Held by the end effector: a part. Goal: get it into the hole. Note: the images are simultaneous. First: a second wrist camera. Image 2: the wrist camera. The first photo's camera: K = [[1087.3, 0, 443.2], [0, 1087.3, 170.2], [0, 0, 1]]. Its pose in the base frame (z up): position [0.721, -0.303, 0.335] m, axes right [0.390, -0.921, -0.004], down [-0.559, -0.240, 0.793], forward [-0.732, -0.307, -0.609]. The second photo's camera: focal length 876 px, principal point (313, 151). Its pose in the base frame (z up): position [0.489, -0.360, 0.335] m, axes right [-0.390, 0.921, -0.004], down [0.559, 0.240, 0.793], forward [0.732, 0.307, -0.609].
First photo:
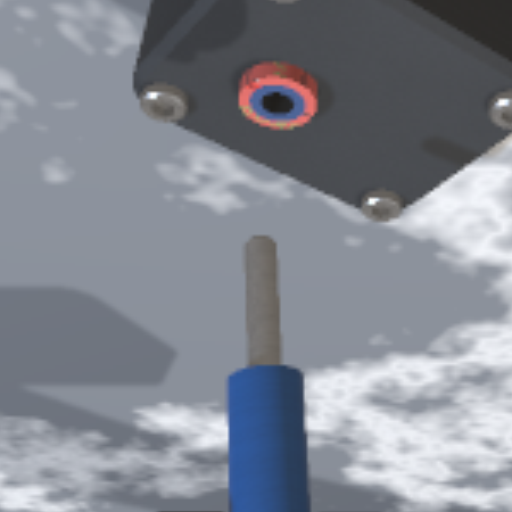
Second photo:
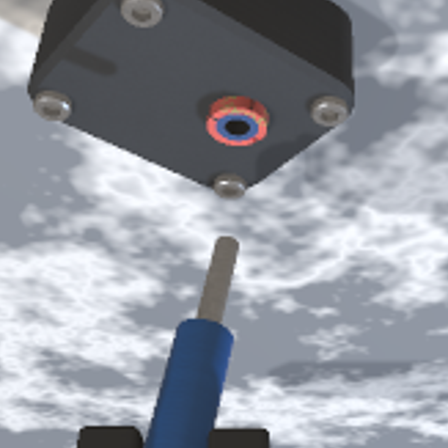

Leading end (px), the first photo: (260, 240)
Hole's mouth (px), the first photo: (277, 103)
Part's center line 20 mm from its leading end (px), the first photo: (266, 394)
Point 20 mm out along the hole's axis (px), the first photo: (262, 222)
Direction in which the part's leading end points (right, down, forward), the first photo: [-0.12, -0.86, 0.50]
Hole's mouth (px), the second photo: (237, 127)
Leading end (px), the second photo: (228, 241)
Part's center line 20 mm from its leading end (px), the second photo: (202, 346)
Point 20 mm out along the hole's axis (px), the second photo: (230, 221)
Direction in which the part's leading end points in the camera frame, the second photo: [0.13, -0.71, 0.70]
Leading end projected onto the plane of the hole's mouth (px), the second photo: (236, 130)
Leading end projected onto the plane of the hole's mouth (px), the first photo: (278, 99)

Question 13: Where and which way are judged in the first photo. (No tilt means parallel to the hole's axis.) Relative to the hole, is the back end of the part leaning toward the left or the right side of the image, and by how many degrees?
Toward the right side, 8 degrees

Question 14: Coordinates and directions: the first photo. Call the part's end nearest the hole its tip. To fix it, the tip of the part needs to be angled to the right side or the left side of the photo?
It needs to be angled to the right side.

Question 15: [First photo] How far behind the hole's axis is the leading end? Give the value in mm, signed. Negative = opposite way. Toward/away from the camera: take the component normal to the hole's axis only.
-0.8

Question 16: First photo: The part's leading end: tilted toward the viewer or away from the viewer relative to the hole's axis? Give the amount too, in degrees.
6 deg toward

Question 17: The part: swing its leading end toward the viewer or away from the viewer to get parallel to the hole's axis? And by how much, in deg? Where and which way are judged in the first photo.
6 deg away

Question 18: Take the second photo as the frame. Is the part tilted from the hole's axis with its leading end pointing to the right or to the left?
Right
